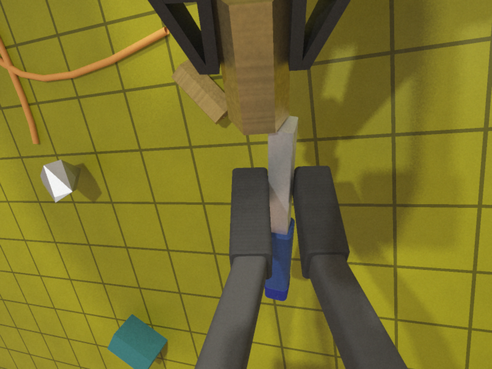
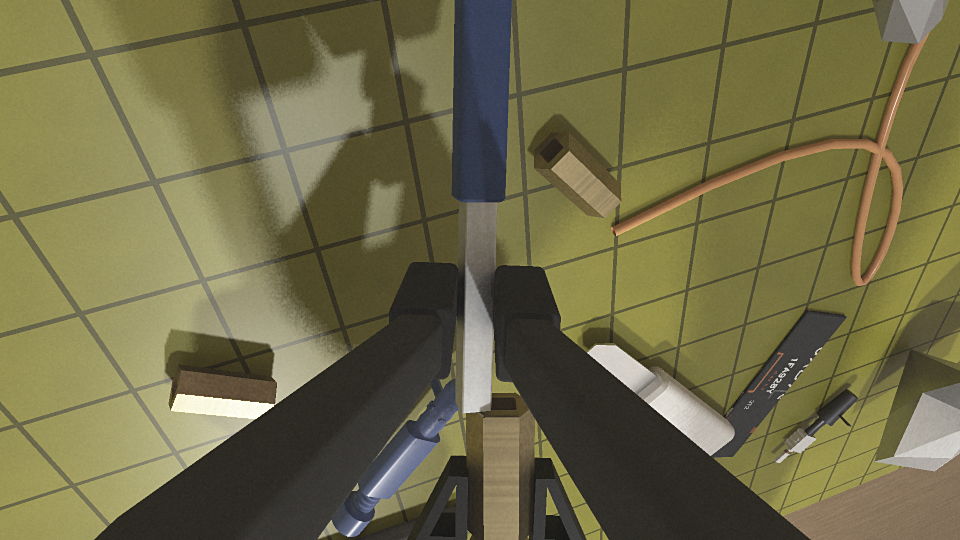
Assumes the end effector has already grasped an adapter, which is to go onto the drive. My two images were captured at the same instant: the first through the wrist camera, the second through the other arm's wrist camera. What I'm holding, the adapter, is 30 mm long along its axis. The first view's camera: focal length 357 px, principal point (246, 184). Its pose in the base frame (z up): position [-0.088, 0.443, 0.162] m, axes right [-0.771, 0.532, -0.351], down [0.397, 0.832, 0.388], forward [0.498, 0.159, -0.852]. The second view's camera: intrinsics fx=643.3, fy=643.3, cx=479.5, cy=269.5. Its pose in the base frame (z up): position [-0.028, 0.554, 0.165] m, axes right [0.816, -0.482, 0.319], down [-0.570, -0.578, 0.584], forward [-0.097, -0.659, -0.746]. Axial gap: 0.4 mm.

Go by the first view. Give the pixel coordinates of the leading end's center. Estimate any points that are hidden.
(258, 117)

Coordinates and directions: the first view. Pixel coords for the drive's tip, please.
(283, 123)

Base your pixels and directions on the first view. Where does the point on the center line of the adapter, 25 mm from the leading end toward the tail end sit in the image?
(251, 14)

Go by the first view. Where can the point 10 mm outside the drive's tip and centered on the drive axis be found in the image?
(284, 87)

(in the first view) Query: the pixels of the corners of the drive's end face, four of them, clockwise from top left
(273, 113), (298, 117), (293, 133), (267, 130)

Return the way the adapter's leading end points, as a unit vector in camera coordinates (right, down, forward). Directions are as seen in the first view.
[0.08, 0.64, 0.76]

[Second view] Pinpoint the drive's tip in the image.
(473, 405)

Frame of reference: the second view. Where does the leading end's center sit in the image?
(500, 403)

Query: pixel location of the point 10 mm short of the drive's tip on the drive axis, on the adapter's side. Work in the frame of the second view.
(471, 449)

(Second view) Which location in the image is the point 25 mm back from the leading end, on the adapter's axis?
(500, 509)

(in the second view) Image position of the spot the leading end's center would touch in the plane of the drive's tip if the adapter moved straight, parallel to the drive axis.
(500, 402)

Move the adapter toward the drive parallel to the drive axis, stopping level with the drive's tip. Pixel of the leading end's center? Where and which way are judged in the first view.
(258, 118)

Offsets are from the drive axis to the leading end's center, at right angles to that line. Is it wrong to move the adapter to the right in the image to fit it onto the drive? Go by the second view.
Yes

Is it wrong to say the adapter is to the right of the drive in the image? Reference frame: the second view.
No

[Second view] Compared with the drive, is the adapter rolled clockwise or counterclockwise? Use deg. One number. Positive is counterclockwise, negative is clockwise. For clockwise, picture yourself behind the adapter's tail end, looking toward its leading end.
16

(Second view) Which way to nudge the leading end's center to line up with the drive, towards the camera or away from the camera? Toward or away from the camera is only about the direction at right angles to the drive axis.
Towards

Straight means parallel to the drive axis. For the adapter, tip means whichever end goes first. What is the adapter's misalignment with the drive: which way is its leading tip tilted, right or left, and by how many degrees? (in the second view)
Left, 2 degrees

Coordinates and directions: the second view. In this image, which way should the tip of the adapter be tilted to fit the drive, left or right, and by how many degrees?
Right, 2 degrees

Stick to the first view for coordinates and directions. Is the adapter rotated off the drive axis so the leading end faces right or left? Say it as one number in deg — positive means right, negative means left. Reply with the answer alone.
2

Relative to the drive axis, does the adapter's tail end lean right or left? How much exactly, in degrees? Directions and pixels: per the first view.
Left, 2°
